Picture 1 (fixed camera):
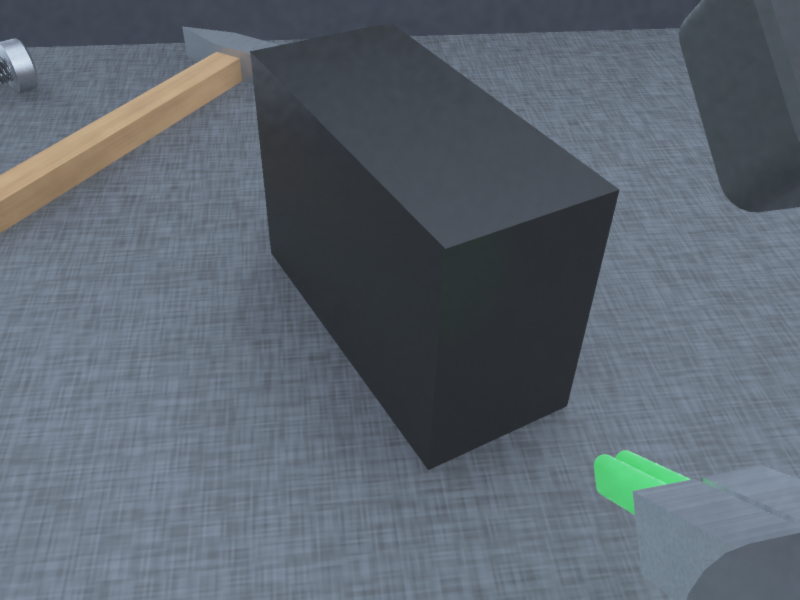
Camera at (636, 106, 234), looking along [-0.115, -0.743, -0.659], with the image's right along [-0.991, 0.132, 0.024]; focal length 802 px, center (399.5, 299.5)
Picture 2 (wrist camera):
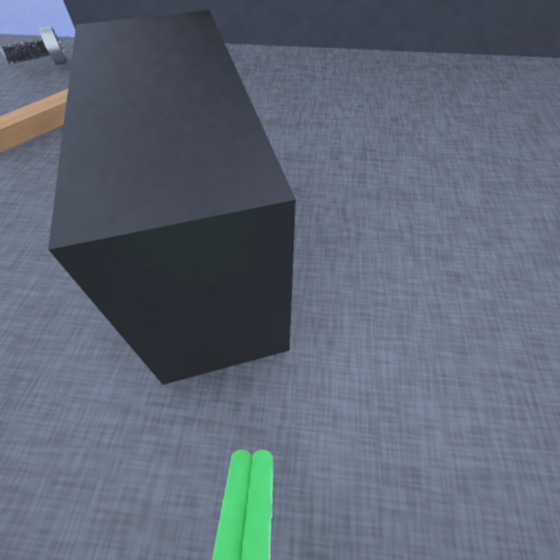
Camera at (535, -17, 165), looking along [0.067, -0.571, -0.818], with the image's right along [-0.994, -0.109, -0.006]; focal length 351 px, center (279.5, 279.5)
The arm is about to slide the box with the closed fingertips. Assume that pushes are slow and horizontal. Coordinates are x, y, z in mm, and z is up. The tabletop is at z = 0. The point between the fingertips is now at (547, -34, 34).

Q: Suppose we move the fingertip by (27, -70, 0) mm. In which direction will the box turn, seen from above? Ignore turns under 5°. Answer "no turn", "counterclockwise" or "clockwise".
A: no turn

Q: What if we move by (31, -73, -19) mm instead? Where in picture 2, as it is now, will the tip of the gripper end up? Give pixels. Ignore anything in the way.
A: (215, 300)

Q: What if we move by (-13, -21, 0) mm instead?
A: (297, 403)
